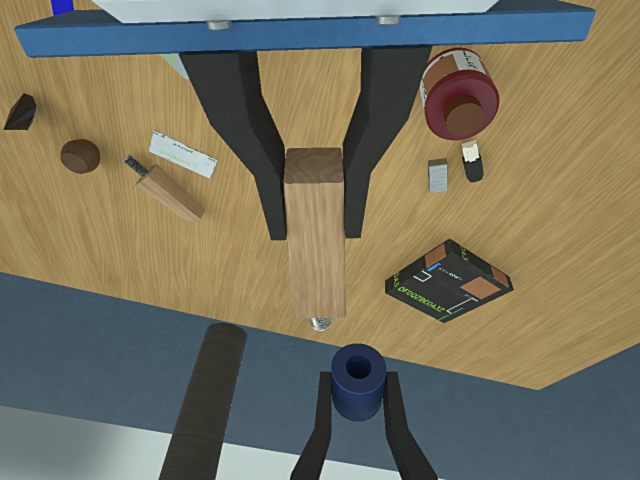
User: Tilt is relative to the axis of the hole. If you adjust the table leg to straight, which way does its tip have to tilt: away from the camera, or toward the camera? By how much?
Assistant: Toward the camera, 8 degrees
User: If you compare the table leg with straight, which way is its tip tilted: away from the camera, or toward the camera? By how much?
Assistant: Away from the camera, 8 degrees
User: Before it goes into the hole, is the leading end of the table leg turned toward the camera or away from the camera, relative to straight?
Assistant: away
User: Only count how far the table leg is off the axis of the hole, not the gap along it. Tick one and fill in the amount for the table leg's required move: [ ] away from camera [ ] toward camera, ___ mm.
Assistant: Toward camera, 22.4 mm
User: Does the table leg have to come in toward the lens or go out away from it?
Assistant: in
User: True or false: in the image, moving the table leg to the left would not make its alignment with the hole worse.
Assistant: False
